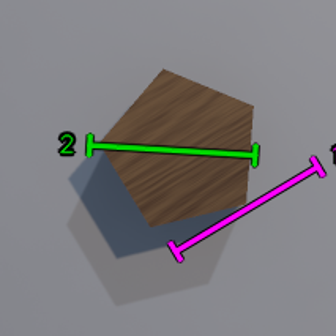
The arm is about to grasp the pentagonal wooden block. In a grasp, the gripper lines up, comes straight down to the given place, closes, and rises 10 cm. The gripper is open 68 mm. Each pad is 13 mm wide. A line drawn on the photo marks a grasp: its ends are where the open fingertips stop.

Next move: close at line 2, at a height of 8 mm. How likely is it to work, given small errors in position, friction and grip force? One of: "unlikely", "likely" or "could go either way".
likely
